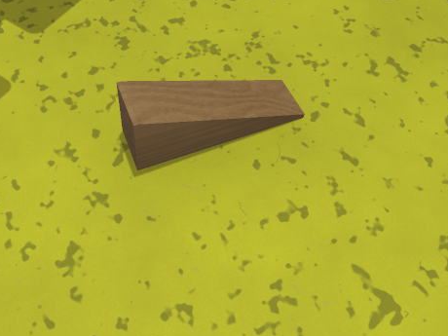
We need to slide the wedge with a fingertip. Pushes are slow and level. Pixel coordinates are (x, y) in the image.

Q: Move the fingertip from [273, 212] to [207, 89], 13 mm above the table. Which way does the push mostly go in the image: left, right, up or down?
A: up

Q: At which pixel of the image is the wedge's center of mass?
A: [192, 116]

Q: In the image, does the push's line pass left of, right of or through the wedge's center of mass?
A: Right of it

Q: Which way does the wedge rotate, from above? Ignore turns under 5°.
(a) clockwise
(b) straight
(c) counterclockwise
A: c
